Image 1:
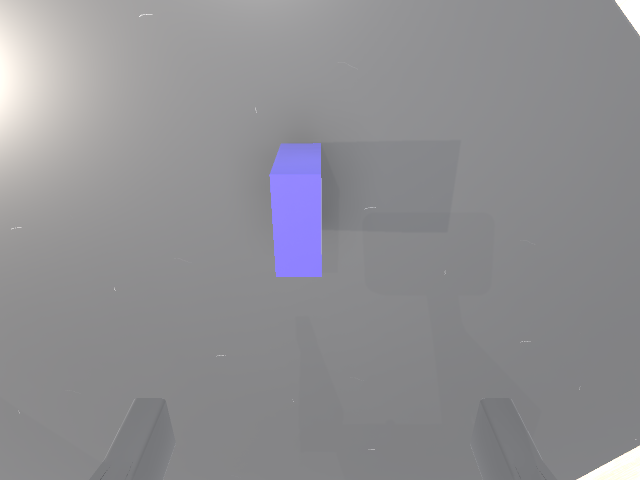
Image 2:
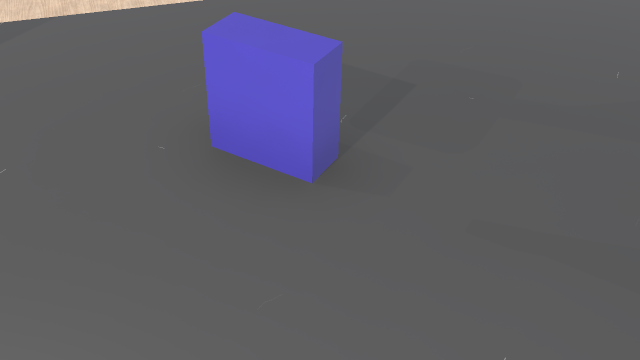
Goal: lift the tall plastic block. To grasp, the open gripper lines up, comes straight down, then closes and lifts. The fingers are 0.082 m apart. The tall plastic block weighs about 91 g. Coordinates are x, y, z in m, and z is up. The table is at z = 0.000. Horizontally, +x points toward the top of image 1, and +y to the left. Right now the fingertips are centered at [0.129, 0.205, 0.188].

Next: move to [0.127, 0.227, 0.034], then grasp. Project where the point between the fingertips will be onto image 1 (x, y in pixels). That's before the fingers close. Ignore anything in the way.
[286, 208]

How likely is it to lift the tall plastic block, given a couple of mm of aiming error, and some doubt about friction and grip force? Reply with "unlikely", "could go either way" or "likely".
likely
